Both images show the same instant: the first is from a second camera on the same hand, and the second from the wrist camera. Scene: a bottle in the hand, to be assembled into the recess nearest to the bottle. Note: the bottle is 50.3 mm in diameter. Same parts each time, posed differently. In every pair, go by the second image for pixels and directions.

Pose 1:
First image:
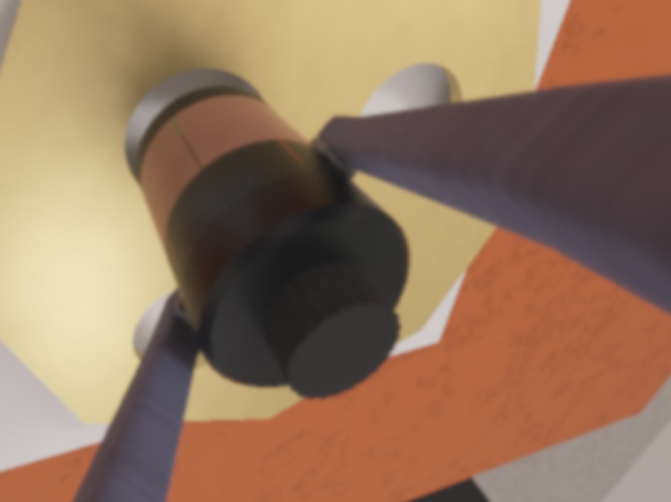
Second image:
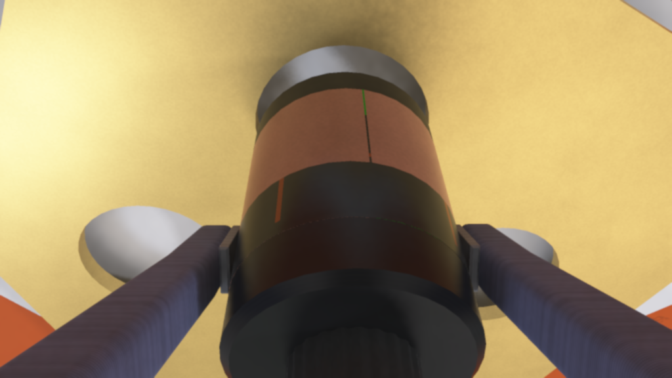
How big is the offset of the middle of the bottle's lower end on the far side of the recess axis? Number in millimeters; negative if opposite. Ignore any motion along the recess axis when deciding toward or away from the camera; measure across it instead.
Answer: 0.0
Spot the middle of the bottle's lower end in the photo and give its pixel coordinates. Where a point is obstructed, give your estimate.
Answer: (343, 147)
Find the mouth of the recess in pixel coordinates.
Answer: (342, 126)

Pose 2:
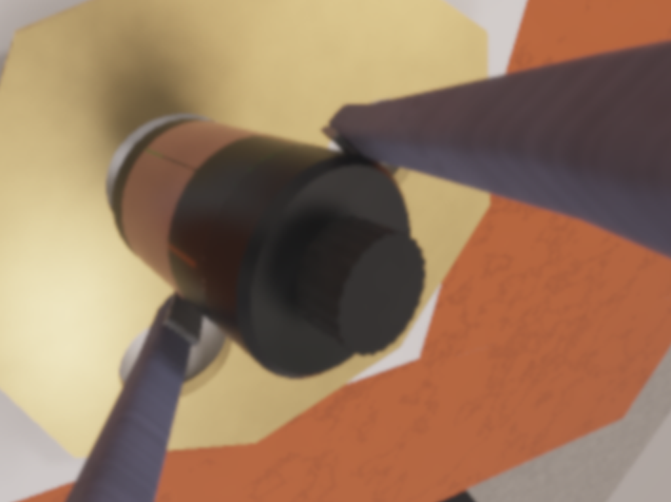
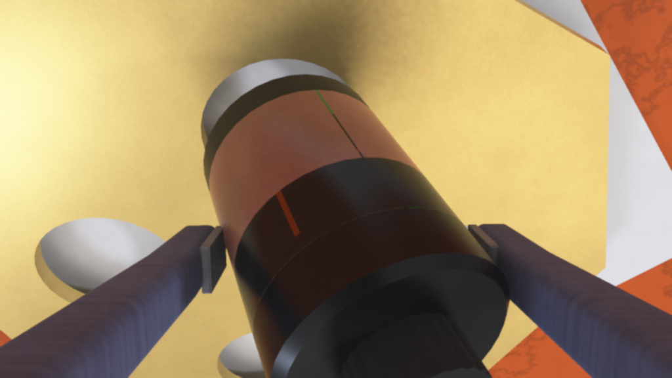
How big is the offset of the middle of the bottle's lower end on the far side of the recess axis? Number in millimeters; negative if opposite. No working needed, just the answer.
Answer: -6.9
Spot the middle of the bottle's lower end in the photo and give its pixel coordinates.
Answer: (291, 152)
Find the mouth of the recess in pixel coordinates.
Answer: (285, 135)

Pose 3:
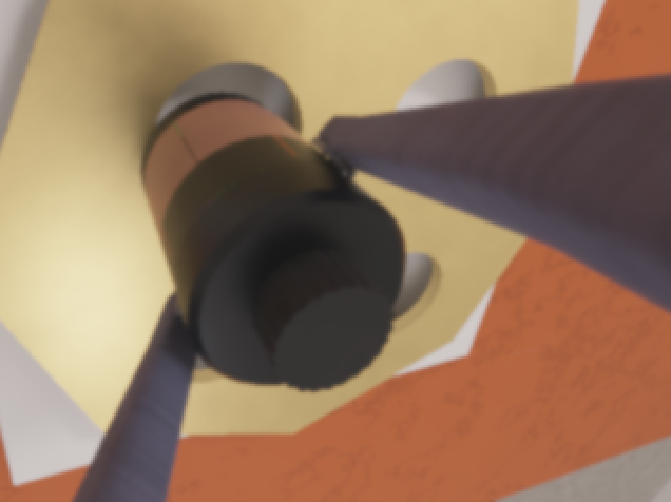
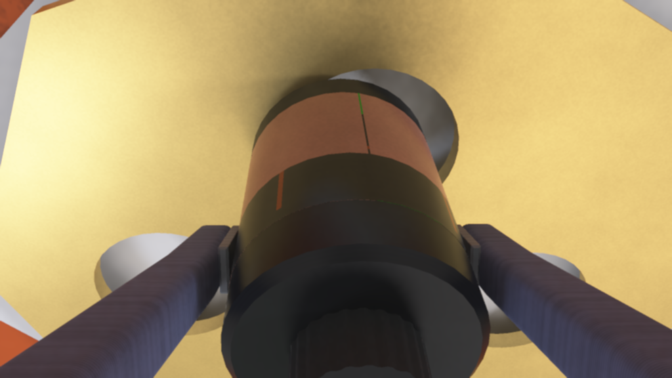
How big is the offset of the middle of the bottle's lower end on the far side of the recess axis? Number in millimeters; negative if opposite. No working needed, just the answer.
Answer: -1.0
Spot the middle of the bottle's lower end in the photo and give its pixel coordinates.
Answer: (339, 156)
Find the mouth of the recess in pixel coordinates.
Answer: (370, 151)

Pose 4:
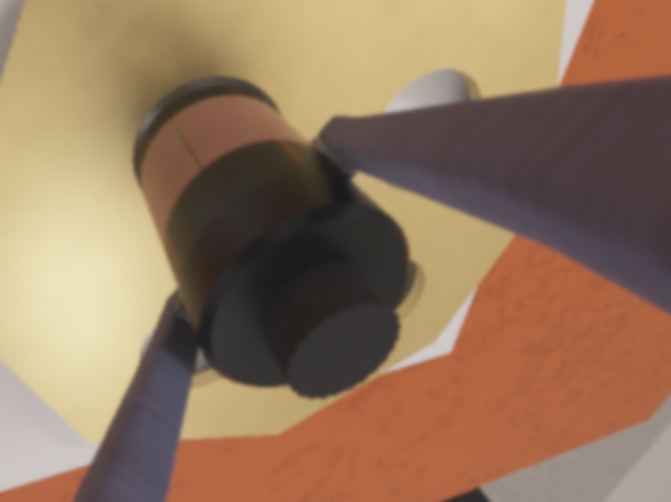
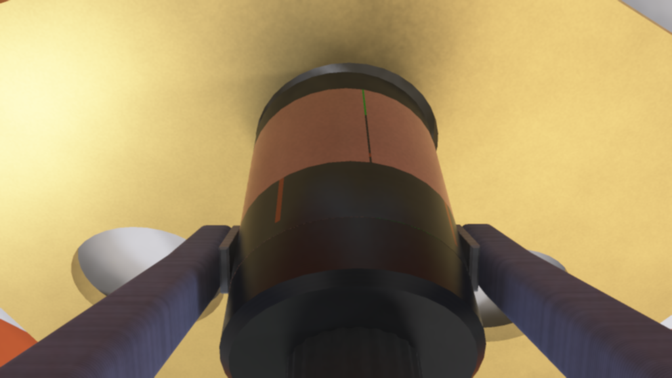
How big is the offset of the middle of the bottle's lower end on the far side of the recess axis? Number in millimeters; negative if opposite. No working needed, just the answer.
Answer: -0.1
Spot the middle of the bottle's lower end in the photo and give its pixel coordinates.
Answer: (343, 147)
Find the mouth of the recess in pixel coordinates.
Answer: (347, 146)

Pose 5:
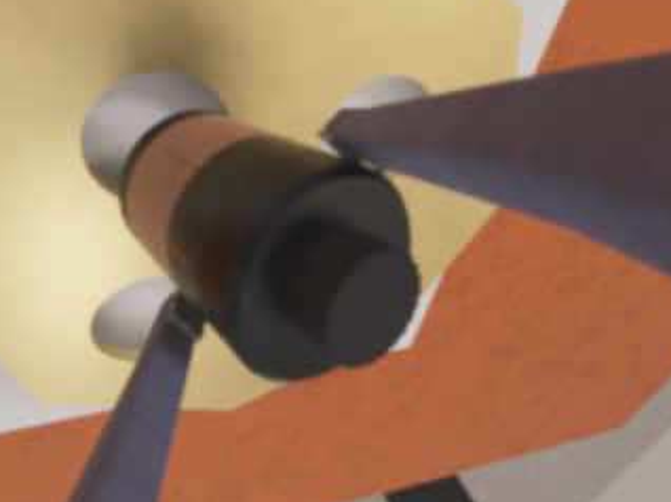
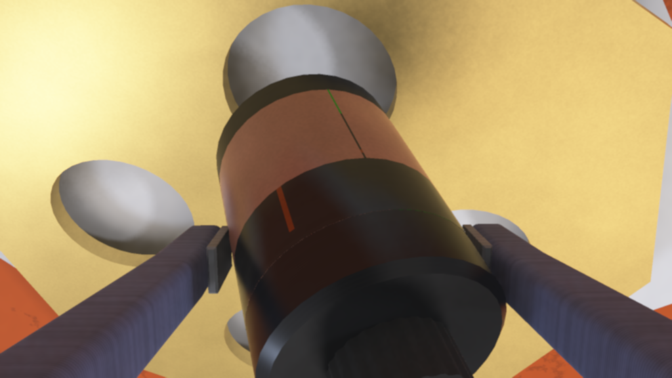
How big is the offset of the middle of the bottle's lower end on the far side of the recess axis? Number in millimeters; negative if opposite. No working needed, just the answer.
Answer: +9.3
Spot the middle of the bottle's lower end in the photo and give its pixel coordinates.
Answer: (304, 151)
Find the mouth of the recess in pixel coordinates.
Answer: (309, 90)

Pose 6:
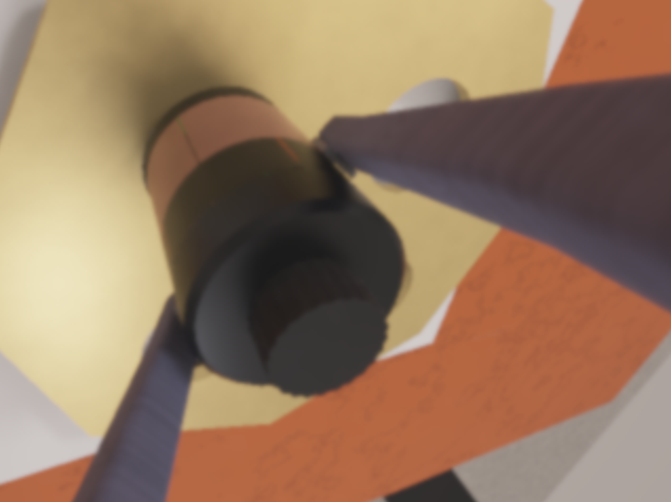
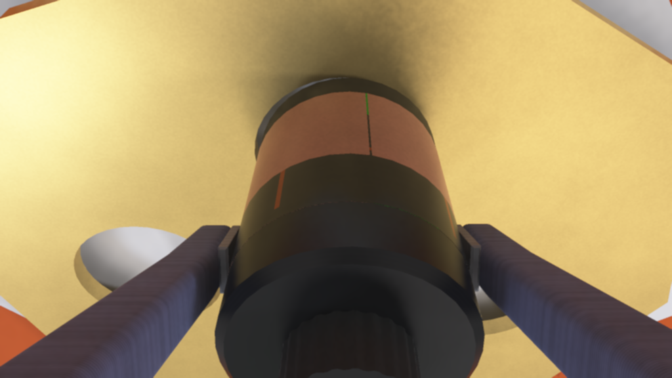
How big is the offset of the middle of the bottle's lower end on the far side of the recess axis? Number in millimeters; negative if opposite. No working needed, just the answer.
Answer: -2.2
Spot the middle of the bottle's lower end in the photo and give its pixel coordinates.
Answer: (347, 155)
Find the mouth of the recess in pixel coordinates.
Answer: (343, 155)
